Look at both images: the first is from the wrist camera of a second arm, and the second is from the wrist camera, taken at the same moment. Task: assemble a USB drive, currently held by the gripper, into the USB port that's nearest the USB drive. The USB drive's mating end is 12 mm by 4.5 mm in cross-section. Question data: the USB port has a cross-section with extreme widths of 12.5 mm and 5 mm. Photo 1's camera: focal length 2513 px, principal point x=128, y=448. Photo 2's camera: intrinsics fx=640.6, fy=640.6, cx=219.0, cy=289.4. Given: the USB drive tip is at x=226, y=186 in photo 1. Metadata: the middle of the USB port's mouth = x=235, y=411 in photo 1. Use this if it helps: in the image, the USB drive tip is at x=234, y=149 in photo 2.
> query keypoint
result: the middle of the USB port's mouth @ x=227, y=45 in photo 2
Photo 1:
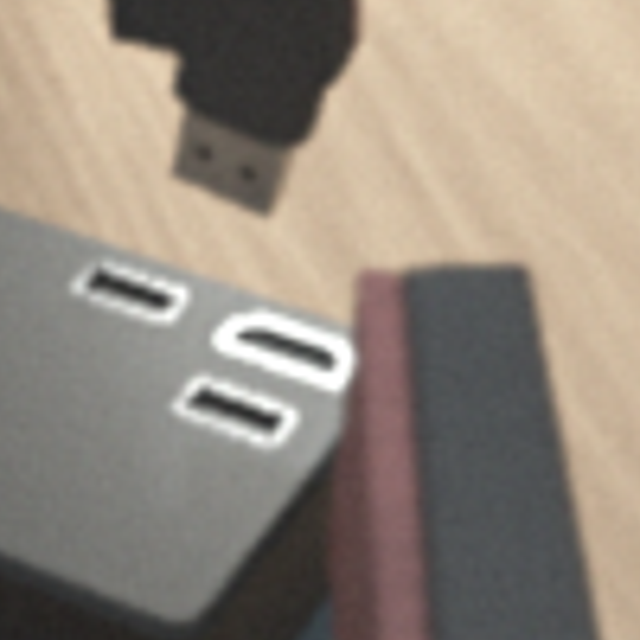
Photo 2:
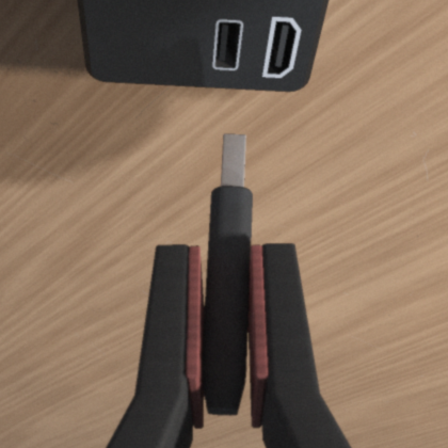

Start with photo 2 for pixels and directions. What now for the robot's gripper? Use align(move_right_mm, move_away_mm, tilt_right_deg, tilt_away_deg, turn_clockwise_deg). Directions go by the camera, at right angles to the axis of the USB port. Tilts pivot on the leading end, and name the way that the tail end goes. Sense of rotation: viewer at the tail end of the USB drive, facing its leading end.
align(-0.9, 0.3, 4, -13, 5)
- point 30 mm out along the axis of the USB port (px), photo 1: x=226, y=210
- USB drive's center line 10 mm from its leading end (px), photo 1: x=241, y=122
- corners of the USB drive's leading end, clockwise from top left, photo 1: x=186, y=151, x=284, y=196, x=267, y=222, x=168, y=177
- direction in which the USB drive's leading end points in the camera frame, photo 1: [-0.12, 0.59, 0.79]
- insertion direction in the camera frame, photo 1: [0.06, 0.72, 0.69]
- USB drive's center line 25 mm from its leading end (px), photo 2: x=229, y=264
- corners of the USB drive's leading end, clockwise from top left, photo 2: x=223, y=133, x=246, y=133, x=245, y=164, x=223, y=163
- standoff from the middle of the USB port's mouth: 32.6 mm
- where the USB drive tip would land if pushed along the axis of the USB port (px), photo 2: x=231, y=44
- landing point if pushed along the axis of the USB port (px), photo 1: x=236, y=406
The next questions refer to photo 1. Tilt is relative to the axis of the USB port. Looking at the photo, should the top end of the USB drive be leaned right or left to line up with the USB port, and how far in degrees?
Left, 11°
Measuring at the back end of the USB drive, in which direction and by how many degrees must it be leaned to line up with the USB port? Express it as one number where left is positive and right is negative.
+11°
